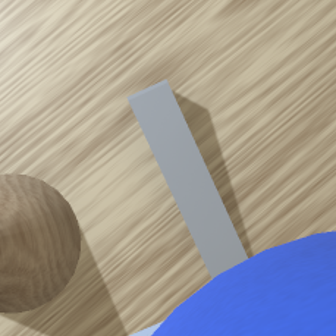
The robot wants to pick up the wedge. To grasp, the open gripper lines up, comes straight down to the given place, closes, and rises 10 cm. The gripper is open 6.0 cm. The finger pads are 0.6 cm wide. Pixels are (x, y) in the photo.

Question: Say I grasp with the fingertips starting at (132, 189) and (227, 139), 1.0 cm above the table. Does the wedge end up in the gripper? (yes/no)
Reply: yes
